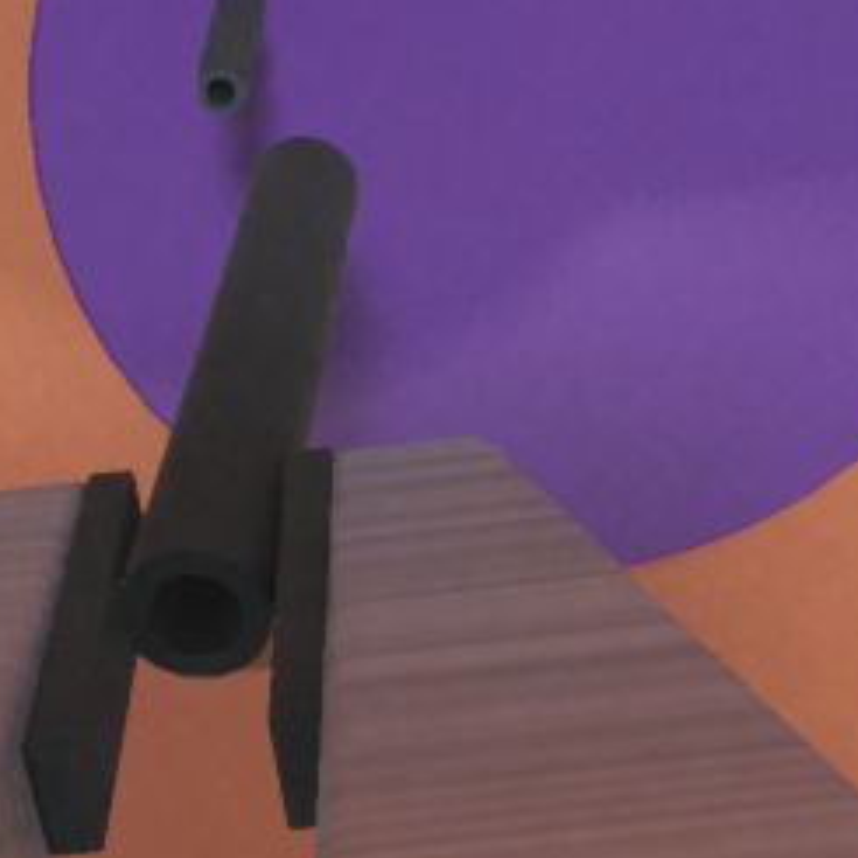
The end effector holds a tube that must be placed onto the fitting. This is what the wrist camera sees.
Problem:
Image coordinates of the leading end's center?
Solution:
(306, 184)

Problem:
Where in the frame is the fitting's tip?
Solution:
(220, 92)

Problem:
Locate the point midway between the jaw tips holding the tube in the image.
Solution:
(219, 507)

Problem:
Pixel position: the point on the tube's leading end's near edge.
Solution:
(314, 135)

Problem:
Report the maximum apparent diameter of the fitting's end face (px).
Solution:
47 px

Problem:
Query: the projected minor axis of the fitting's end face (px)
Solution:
44 px

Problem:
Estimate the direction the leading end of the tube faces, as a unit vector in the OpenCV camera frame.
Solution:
[0.03, -0.52, 0.85]

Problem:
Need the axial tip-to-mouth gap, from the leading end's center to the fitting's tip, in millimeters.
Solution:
7.4 mm

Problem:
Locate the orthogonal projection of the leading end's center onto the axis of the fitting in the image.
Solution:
(213, 123)

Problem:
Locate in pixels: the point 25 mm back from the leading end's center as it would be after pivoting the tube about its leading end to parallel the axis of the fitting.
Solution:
(294, 327)

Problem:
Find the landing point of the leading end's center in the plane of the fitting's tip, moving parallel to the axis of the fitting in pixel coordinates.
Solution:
(309, 151)

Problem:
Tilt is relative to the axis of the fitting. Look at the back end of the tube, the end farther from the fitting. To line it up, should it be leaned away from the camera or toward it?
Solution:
Toward it

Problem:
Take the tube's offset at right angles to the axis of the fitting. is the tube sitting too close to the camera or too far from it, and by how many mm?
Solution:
too far from the camera, 3.1 mm

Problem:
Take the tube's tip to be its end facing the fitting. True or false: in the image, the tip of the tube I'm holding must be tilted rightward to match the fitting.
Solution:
False

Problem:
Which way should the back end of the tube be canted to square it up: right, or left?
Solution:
It should be canted right.
